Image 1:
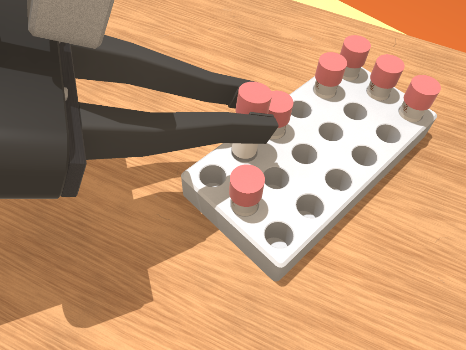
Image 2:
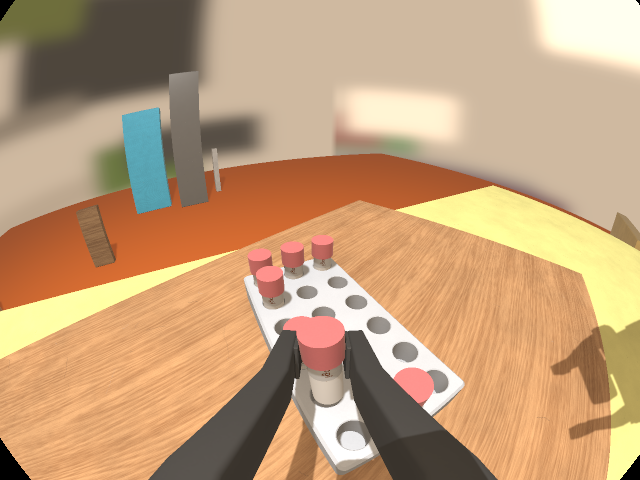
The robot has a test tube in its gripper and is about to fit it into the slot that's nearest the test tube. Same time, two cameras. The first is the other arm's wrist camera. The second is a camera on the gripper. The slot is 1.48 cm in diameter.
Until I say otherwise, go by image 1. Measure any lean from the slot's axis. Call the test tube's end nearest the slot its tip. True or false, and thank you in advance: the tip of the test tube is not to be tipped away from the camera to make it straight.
False
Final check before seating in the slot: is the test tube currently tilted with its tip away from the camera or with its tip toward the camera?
It is tilted with its tip 7° toward the camera.
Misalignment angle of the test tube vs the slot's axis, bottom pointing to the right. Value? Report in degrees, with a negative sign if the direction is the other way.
-4
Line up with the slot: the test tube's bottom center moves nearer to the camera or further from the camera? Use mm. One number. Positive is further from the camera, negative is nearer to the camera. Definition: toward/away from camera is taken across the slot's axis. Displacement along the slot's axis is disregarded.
1.2
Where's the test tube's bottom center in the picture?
[243, 150]
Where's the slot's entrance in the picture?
[244, 151]
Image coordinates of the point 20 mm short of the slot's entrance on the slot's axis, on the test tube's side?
[246, 128]
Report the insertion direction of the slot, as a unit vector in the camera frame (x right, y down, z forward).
[-0.04, 0.57, 0.82]
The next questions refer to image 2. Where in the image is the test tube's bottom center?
[328, 393]
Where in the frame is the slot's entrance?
[326, 393]
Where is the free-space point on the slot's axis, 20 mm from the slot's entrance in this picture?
[326, 373]
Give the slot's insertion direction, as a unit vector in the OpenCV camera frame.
[-0.01, 0.90, 0.43]
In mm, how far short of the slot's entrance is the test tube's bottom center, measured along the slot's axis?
2.0 mm
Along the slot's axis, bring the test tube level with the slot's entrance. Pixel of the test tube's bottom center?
[328, 394]
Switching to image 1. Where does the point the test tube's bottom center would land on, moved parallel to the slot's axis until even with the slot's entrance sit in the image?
[243, 152]
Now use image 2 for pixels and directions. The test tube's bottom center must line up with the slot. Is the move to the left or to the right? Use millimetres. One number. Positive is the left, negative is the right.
1.0
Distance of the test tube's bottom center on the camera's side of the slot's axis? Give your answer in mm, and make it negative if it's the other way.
0.7
